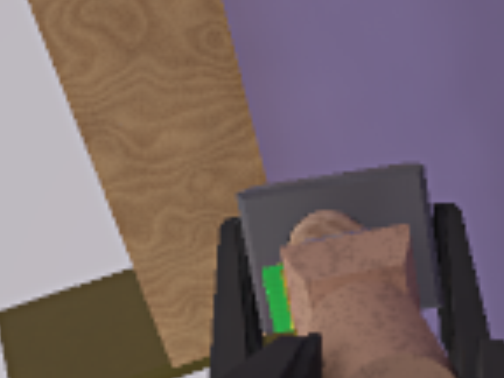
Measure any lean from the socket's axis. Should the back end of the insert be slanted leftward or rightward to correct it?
It should be slanted leftward.
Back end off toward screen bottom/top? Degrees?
Toward screen bottom, 9°
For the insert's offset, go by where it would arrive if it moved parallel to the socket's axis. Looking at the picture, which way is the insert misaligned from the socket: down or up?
Up
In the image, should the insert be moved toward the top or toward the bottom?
Bottom
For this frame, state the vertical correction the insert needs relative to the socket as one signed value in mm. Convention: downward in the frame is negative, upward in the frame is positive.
-2.0 mm
